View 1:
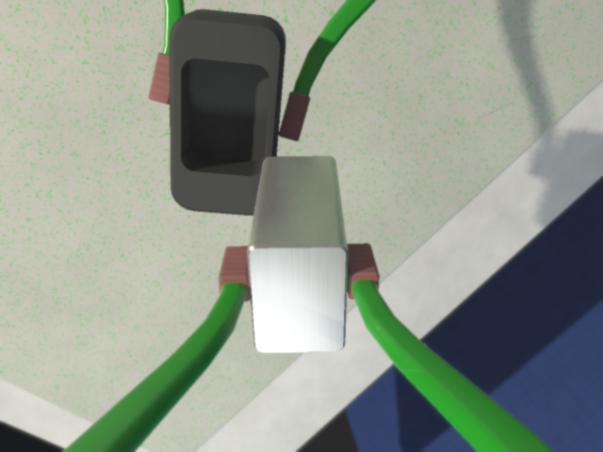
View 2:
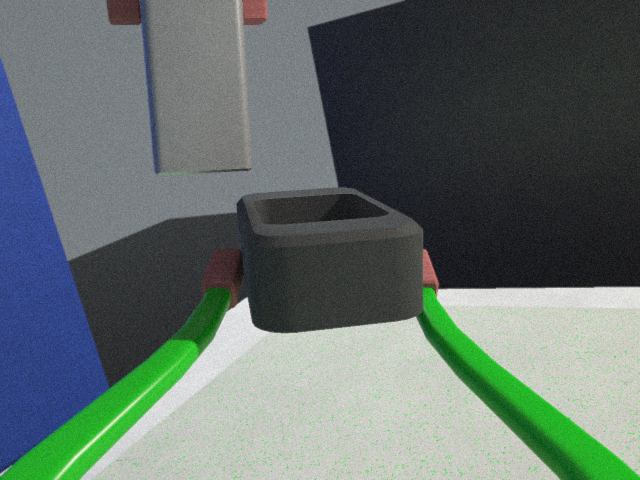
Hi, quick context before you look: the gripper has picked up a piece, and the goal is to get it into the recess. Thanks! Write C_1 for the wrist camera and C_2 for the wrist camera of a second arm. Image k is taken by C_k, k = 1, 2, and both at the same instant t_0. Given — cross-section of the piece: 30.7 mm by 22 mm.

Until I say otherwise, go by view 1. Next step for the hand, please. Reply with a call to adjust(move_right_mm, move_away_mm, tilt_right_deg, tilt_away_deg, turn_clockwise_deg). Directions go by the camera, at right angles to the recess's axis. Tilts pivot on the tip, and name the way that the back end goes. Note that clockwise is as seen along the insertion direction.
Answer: adjust(-26.9, -19.4, 1, -4, 7)
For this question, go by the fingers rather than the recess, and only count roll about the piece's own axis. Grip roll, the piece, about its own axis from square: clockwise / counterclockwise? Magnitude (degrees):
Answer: 0°
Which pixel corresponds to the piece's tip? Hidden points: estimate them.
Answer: [300, 201]
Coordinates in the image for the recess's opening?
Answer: [224, 120]
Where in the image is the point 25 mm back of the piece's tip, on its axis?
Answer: [299, 243]
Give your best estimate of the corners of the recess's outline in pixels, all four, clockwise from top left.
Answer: [180, 57], [271, 65], [263, 177], [180, 170]
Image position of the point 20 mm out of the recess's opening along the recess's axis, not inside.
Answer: [215, 139]
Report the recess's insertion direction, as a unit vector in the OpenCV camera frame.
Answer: [-0.02, -0.44, 0.90]
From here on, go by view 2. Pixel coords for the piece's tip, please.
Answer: [199, 171]
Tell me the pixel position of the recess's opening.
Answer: [315, 207]
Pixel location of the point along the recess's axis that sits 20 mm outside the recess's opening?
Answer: [310, 116]
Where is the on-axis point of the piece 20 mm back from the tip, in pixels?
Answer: [193, 89]
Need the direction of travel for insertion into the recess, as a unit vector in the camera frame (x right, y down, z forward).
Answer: [0.05, 0.97, 0.22]
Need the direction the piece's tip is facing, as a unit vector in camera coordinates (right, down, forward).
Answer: [0.04, 0.99, 0.15]
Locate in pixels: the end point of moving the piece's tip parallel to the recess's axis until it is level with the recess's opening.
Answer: [202, 201]
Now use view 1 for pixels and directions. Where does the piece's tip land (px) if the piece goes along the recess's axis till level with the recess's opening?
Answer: [300, 192]
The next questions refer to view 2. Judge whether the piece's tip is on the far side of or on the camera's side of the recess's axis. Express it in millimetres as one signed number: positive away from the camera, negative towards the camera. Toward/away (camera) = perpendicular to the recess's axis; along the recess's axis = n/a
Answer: 20
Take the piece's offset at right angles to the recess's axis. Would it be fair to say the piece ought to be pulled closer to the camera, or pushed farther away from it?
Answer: pulled
